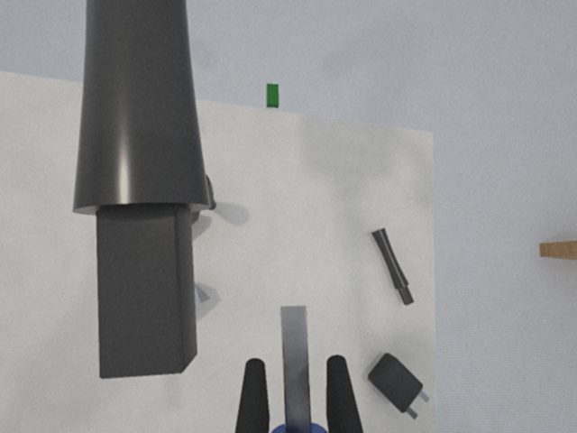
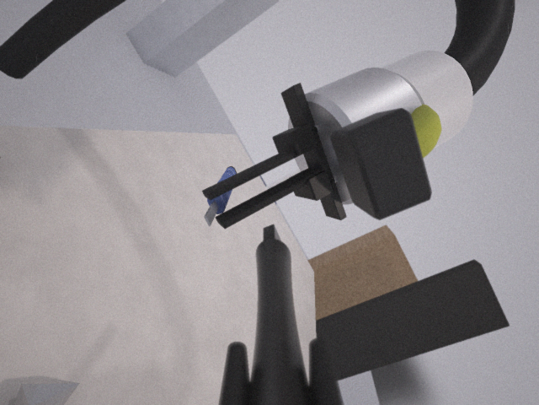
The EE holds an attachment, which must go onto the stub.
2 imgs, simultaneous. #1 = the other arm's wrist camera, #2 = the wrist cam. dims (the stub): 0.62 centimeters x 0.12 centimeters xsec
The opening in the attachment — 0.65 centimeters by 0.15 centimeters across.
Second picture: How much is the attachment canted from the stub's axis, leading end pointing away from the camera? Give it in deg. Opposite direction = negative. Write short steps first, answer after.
If it were straight, the attachment would be seen about 24° from end-on
It's seen about 26° from end-on
Its back end leans 26 - 24 = 2° further from the camera, so its leading end points nearer to the camera
Answer: -2
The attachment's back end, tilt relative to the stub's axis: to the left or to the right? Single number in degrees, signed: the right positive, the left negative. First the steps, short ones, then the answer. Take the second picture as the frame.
Leading end at [272, 234]
50 mm back along its center line: [275, 299]
If it were straight, that would be at [280, 294]
The difference has a component of 3.2 px to the left
At about 2.91 px/mm, that's 3.2 / 2.91 = 1.1 mm
Its back end leans asin(1.1 / 50) = 1° that way, so its leading end points to the right
Answer: -1
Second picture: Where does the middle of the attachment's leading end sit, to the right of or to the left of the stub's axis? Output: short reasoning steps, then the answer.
Leading end at [272, 234], stub at [207, 221]
Gap along the axis ≈ 0.4 mm
Pushed straight on, it lands at [272, 234]
Its miss has a component of 66.4 px to the right
Scale that way ≈ 1.96 px/mm
Offset = 66.4 / 1.96 = 33.9 mm
Answer: Right
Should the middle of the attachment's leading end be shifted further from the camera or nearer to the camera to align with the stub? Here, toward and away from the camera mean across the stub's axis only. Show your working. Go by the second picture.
The second picture: leading end at [272, 234], stub at [207, 221]
The first picture: leading end at [151, 366], stub at [293, 306]
Let g be the gap along the axis, d the offset away from the second picture's camera, and s the offset to the right in the second picture
s ≈ 34.0 mm
In the second picture it looks -8.2 mm out along the axis: 0.39 g + 0.87 d - 0.29 s = -8.2
In the first picture it looks -7.2 mm out along the axis: 0.96 g + 0.15 d - 0.23 s = -7.2
Solving: g = 0.4 mm, d = 1.7 mm
Answer: Nearer
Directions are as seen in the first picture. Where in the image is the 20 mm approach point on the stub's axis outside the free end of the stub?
[289, 221]
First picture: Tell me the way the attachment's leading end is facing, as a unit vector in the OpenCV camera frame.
[0.07, 0.99, -0.07]
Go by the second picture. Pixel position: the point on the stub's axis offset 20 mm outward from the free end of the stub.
[198, 237]
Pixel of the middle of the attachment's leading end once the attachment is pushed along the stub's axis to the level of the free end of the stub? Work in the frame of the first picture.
[152, 370]
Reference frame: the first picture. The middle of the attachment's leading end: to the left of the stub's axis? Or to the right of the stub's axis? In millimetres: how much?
24.5 mm left
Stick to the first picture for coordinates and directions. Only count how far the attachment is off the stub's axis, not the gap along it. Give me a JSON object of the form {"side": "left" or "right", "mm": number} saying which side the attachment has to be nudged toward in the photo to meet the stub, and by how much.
{"side": "right", "mm": 24.5}
